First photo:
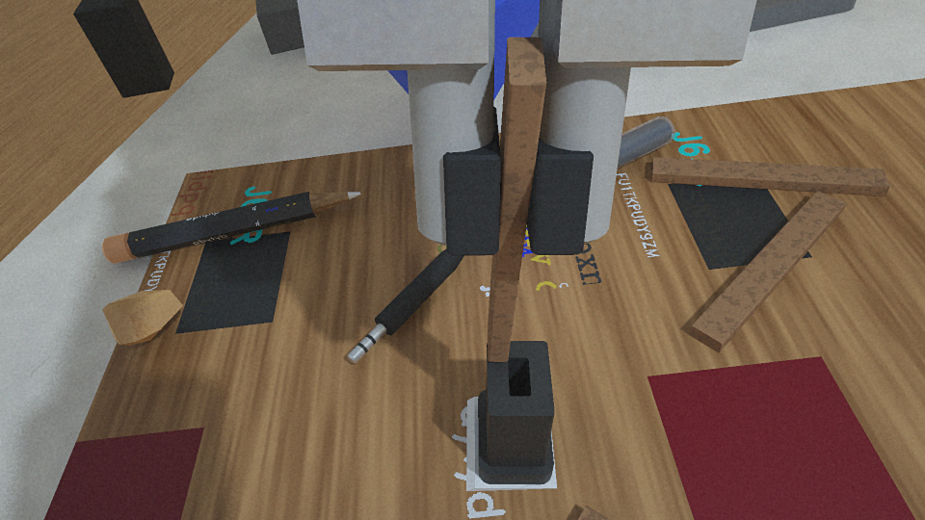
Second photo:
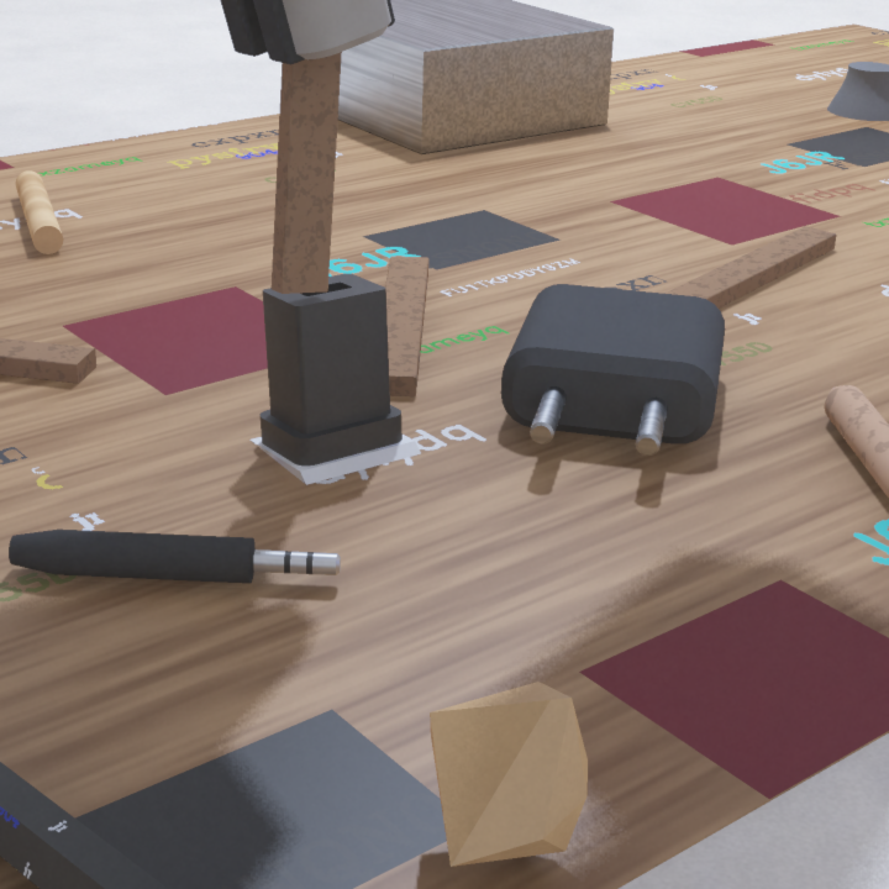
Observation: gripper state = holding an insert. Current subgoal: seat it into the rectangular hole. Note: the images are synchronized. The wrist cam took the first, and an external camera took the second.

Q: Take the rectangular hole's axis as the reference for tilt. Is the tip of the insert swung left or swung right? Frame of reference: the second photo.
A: It's swung left.
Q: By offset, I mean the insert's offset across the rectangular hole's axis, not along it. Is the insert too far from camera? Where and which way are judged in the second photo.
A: No
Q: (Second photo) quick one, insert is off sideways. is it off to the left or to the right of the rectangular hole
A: to the left
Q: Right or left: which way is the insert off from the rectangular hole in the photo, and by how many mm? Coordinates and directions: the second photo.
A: Left, 4.3 mm
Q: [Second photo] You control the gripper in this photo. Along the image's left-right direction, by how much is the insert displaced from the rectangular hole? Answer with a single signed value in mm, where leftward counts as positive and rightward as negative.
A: +4.3 mm
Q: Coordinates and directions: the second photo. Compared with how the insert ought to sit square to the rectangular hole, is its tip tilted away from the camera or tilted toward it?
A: Toward it
